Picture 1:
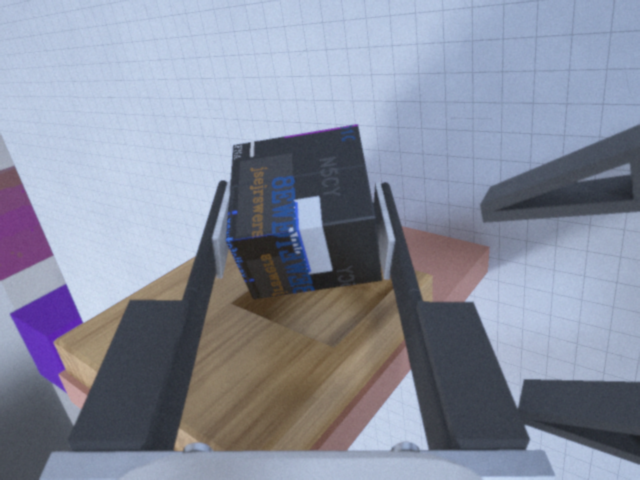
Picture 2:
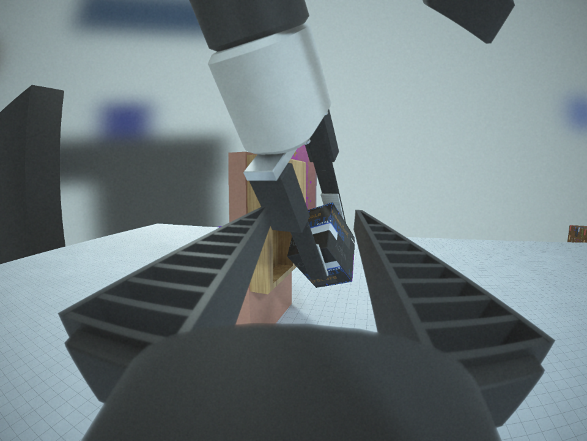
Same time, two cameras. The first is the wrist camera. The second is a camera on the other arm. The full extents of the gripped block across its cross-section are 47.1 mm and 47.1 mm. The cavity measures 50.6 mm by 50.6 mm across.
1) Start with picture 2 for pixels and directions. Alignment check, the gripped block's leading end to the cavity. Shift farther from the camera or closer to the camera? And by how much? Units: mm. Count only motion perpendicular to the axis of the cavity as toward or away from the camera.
4 mm closer

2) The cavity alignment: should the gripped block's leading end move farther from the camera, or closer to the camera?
Closer

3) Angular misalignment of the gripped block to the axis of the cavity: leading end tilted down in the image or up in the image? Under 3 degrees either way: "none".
Down

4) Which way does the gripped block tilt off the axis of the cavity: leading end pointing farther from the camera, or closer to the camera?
Farther

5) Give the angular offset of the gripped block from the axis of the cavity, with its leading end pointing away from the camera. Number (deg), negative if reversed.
14.3

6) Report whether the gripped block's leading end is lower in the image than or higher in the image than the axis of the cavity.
Lower

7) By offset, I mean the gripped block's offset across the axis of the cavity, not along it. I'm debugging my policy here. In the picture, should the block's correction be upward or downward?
Upward
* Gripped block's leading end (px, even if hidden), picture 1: (313, 241)
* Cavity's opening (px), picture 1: (319, 289)
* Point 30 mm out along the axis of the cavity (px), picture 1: (311, 222)
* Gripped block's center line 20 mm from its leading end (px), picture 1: (304, 206)
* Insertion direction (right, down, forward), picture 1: [0.10, 0.87, 0.48]
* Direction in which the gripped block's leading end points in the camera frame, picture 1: [0.16, 0.64, 0.76]
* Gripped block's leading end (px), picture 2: (306, 250)
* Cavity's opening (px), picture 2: (283, 246)
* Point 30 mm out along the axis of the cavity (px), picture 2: (317, 248)
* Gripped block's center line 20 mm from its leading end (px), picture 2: (327, 245)
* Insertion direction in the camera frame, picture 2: [-0.95, -0.05, 0.31]
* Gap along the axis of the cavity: 20 mm
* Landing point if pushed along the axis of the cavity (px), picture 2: (284, 248)
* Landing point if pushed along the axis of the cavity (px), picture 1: (318, 283)

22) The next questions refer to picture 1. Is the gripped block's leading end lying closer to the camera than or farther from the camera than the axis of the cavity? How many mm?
4 mm farther
